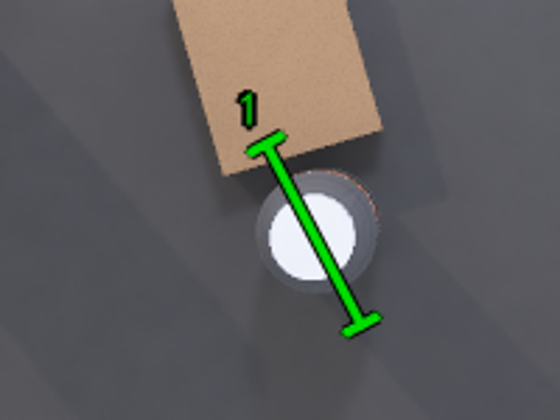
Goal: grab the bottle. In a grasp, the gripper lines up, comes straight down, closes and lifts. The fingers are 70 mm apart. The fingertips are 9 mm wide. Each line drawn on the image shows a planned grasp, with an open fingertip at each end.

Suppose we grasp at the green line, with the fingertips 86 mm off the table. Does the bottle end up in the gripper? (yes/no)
yes
